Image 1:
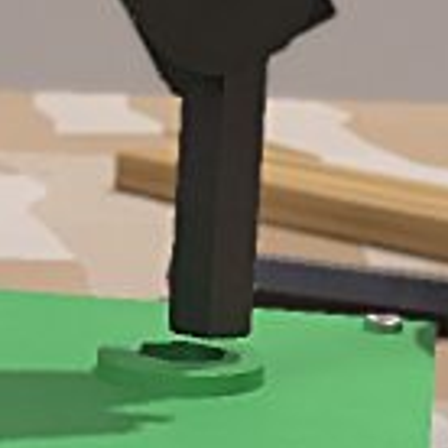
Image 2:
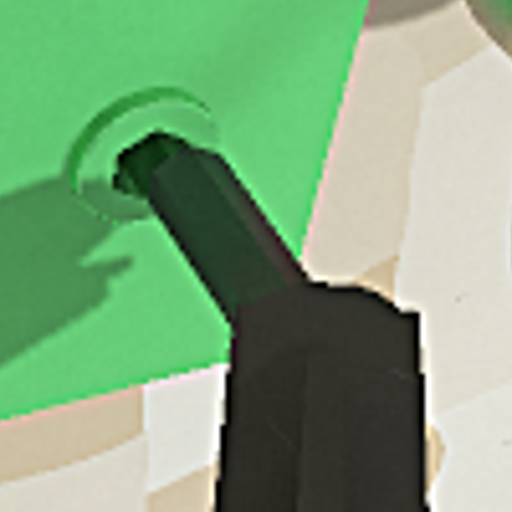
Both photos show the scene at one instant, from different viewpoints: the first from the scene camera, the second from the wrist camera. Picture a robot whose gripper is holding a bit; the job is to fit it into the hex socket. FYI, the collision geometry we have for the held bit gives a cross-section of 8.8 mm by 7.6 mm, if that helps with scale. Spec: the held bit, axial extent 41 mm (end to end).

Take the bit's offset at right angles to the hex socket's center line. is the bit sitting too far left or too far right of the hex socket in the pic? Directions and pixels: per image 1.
too far right
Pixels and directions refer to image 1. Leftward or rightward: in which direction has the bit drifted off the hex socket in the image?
Rightward
